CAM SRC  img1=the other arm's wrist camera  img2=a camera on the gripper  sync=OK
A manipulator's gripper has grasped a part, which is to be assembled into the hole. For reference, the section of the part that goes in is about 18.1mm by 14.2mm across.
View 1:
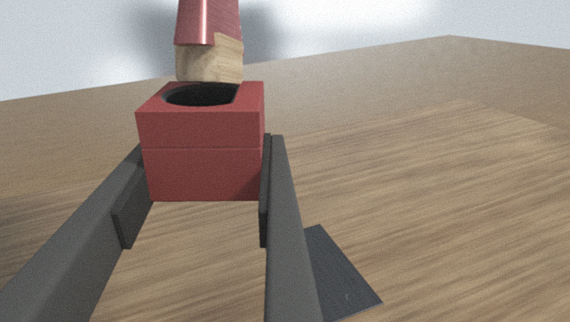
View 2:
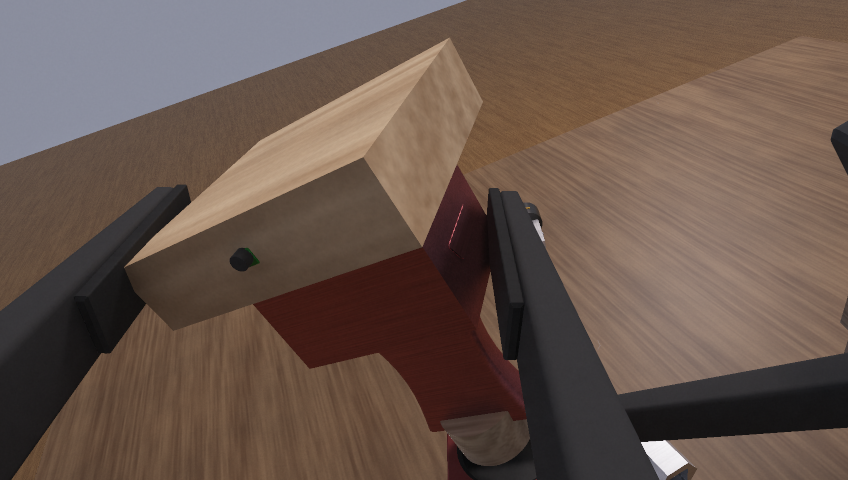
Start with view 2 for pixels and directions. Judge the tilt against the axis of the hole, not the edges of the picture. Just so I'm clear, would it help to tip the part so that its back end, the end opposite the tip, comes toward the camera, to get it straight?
Yes
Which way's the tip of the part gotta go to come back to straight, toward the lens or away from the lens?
Away
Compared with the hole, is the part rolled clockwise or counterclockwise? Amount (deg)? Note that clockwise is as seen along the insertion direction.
14° clockwise
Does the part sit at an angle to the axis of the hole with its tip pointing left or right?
Right
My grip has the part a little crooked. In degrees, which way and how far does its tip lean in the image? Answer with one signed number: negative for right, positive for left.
-15°
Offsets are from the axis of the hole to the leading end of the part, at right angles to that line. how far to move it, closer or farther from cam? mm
closer, 1.5 mm
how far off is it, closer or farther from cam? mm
farther, 1.5 mm
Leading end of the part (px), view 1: (213, 82)
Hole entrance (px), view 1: (207, 93)
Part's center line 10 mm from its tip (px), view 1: (212, 41)
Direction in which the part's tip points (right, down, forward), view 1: [-0.02, 0.98, 0.18]
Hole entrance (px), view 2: (505, 442)
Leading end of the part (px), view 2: (497, 431)
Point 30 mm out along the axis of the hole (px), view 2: (479, 343)
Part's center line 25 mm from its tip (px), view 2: (444, 356)
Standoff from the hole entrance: 2.4 mm
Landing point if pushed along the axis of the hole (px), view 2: (499, 438)
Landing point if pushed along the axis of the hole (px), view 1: (214, 92)
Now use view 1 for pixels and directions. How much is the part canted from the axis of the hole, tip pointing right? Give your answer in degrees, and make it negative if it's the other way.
-4
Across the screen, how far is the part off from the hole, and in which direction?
1.6 mm to the right
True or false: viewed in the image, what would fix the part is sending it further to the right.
False
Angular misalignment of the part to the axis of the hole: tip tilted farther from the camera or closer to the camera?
Closer
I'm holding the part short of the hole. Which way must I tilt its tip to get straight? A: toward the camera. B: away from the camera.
B
